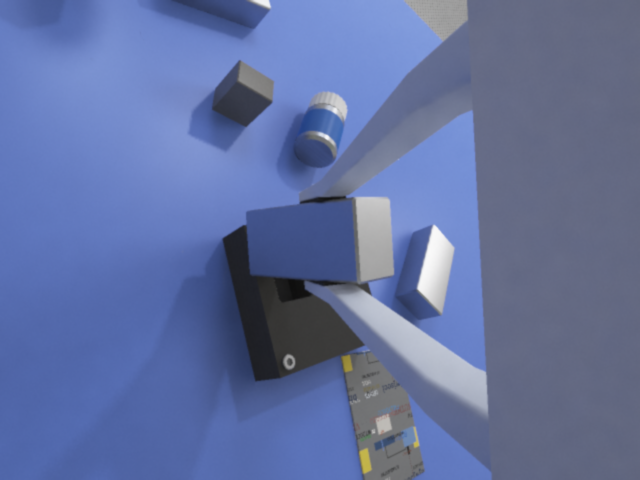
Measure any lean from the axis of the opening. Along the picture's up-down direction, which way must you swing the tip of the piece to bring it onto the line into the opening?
Downward
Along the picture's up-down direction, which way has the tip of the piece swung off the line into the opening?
Upward
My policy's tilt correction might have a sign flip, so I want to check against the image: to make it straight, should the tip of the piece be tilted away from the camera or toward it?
The tip should be tilted toward the camera.
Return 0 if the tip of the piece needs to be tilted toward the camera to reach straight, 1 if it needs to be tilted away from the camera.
0
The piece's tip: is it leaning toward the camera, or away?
away
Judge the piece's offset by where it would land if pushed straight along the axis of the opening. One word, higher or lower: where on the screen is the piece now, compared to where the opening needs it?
higher
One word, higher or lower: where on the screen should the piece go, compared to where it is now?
lower
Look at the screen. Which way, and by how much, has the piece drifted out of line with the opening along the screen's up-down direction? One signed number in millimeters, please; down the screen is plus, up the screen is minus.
-17 mm
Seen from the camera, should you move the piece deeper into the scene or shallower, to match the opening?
Deeper
